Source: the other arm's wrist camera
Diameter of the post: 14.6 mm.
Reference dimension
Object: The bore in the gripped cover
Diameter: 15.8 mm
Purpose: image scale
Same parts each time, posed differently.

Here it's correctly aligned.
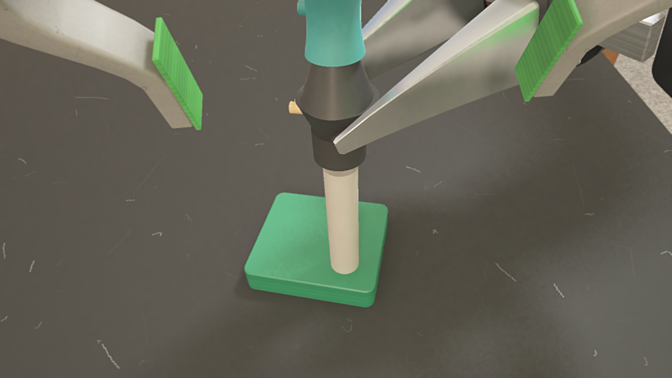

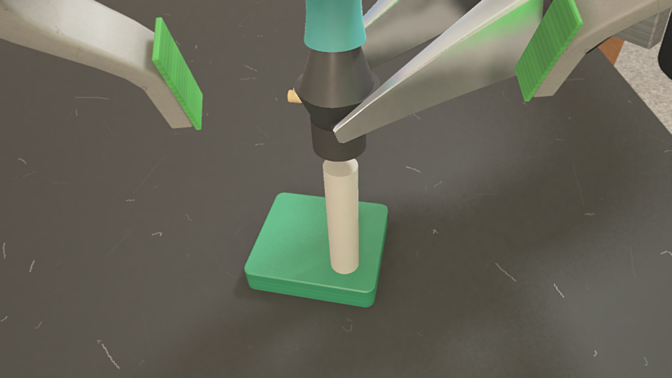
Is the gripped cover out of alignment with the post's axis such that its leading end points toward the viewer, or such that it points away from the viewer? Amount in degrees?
0.2° toward

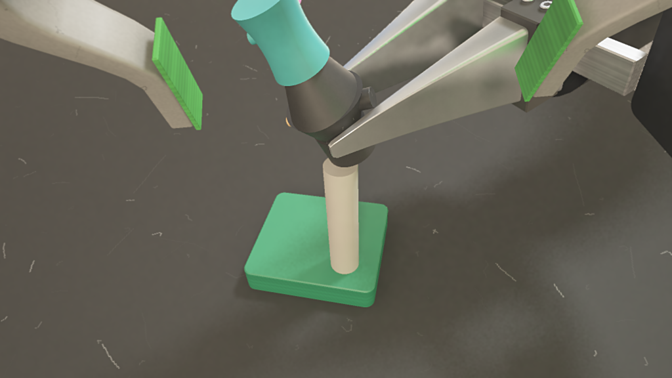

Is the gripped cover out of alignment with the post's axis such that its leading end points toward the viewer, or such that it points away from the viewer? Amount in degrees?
8.6° away

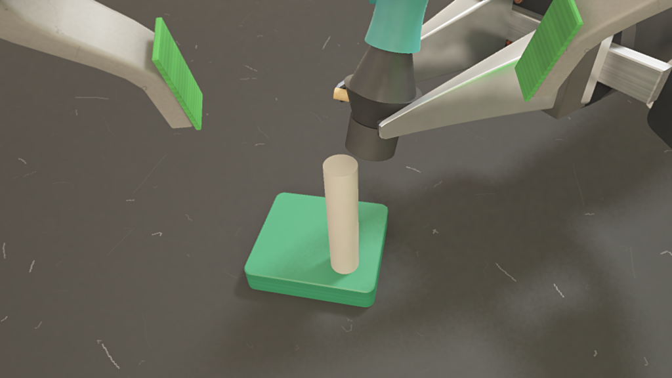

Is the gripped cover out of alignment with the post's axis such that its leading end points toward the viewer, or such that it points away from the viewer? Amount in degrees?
9.1° toward

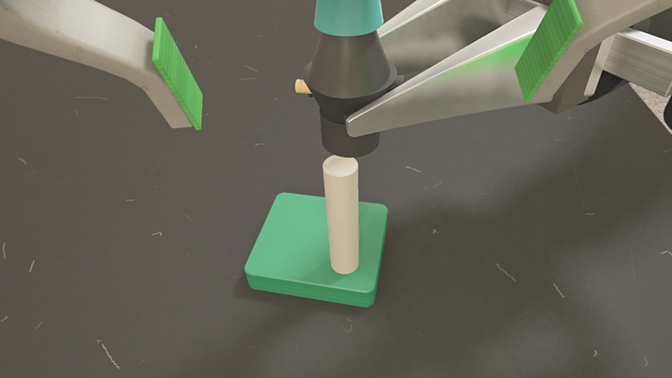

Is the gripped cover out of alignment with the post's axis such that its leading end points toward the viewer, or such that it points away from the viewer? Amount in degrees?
0.5° away

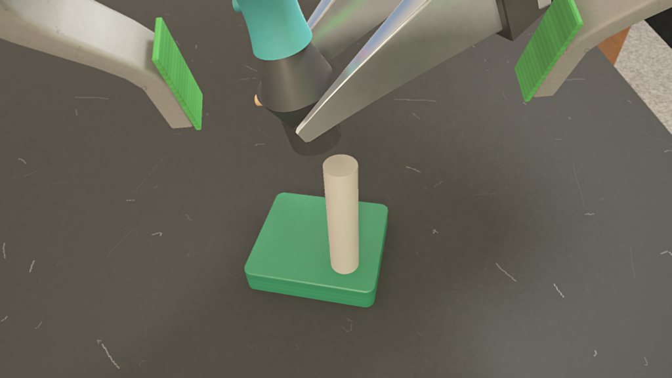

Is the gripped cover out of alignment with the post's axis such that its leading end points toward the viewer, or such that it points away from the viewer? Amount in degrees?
5.6° away

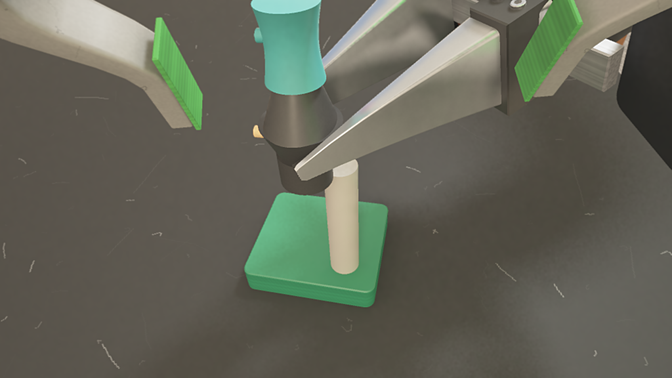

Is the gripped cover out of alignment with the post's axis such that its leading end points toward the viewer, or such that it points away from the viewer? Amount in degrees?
0.0°

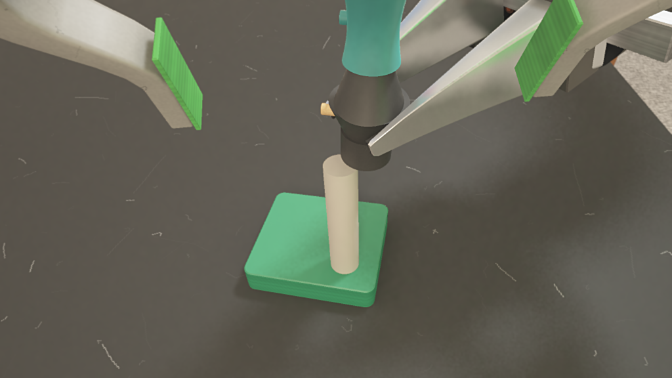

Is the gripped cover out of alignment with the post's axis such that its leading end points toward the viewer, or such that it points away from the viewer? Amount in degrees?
3.9° away
